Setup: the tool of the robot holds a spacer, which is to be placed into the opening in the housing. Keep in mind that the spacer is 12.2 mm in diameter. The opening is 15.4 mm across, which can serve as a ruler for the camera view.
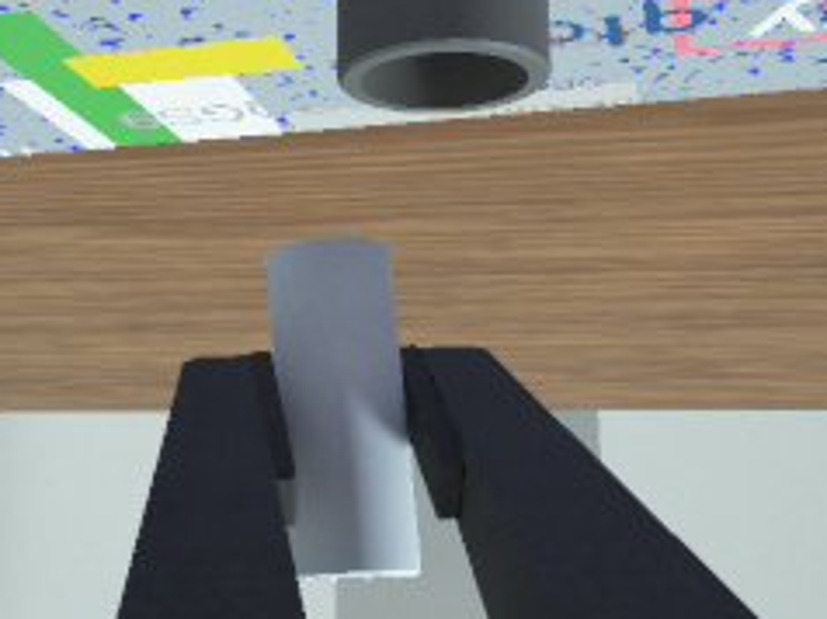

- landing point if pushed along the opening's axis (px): (327, 123)
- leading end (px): (327, 253)
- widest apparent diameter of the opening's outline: 170 px
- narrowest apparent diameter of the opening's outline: 56 px
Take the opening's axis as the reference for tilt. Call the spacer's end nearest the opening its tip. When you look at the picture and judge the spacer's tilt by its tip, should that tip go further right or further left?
The tip should go further right.
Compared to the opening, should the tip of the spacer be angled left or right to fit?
Right.
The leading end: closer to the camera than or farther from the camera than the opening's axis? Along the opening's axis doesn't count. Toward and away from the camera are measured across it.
farther
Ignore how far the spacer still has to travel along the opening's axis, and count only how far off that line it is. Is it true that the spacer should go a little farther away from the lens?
No
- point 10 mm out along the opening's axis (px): (446, 186)
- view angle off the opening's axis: 70 deg
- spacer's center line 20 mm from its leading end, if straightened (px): (329, 461)
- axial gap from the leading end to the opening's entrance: 13.4 mm
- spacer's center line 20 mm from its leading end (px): (345, 460)
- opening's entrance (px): (443, 81)
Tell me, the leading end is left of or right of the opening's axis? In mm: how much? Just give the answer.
11.1 mm left
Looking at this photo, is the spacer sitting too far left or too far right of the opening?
It's sitting too far left.
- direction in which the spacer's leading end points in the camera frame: [-0.05, -0.95, 0.31]
